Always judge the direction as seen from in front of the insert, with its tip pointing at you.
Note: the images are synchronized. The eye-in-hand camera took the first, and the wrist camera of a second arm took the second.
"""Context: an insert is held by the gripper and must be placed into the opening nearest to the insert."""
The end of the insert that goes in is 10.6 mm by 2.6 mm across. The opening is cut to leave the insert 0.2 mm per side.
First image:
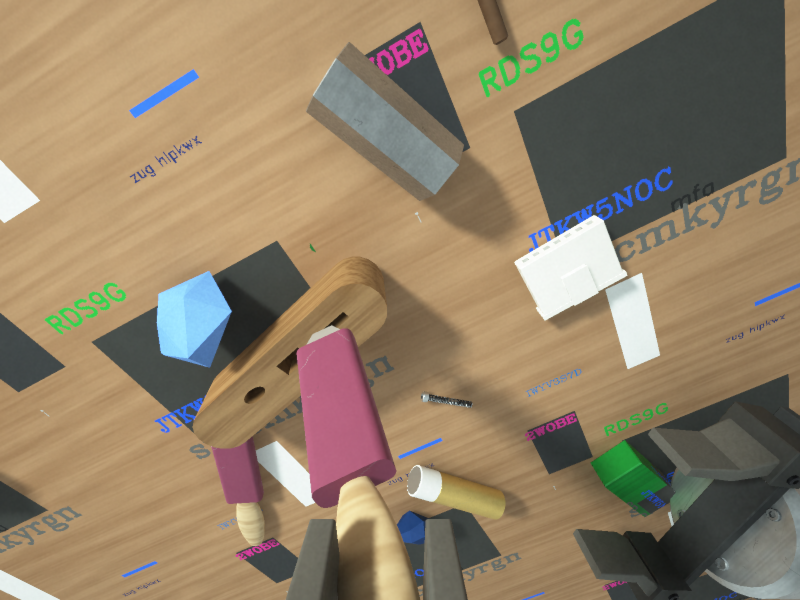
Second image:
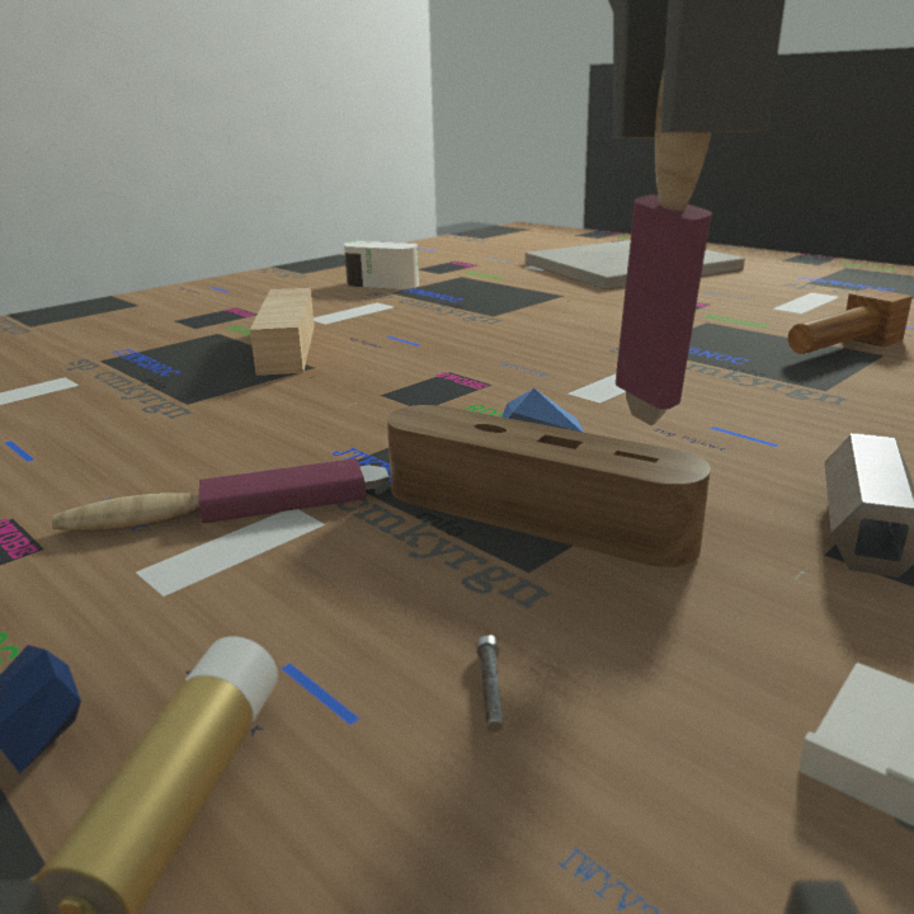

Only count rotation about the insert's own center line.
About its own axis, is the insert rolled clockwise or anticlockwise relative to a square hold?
Clockwise
